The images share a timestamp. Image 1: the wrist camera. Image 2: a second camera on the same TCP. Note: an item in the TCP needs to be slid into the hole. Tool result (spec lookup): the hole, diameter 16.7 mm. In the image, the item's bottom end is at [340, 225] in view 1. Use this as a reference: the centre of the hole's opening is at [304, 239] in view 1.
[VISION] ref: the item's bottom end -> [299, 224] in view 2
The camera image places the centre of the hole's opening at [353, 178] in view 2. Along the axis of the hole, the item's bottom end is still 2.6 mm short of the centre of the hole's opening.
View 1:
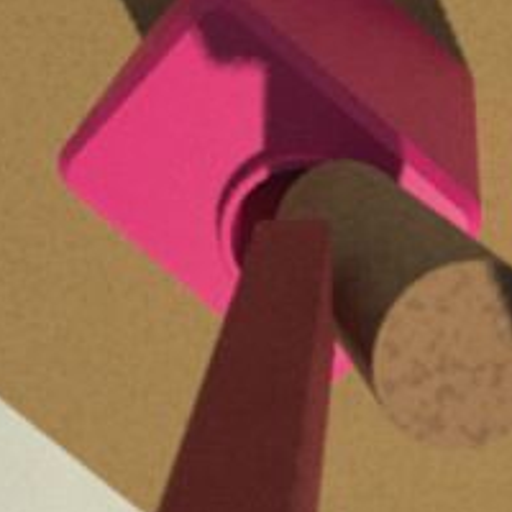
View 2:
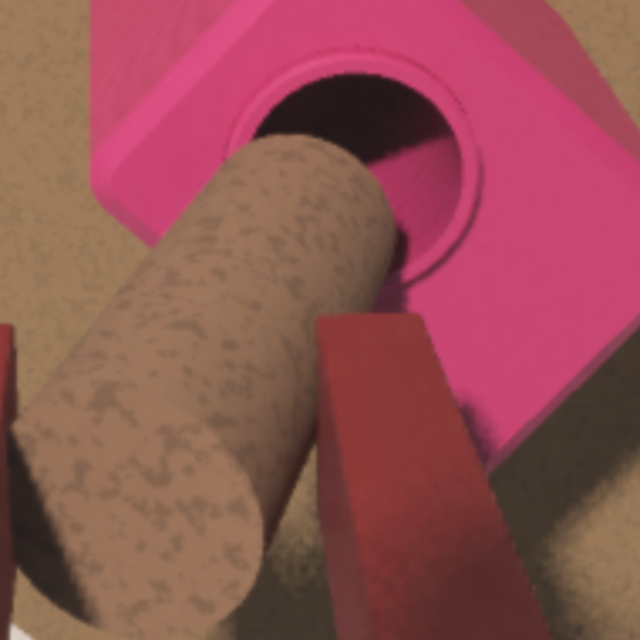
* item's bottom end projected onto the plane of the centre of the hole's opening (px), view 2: [296, 212]
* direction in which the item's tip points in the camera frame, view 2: [0.30, -0.32, 0.90]
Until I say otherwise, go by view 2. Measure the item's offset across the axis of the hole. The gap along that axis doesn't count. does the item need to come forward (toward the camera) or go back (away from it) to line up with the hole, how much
forward, 1.5 mm
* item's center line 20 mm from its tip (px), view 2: [223, 350]
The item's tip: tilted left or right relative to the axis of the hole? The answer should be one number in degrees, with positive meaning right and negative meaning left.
20
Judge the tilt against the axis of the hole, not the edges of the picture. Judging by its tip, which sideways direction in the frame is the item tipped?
Right
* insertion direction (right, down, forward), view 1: [0.01, -0.21, 0.98]
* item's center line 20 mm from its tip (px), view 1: [395, 281]
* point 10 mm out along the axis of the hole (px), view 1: [296, 274]
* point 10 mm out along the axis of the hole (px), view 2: [368, 227]
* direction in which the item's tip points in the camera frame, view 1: [-0.32, -0.13, 0.94]
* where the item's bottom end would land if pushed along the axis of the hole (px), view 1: [342, 216]
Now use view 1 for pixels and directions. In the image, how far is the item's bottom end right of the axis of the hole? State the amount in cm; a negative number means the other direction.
0.36
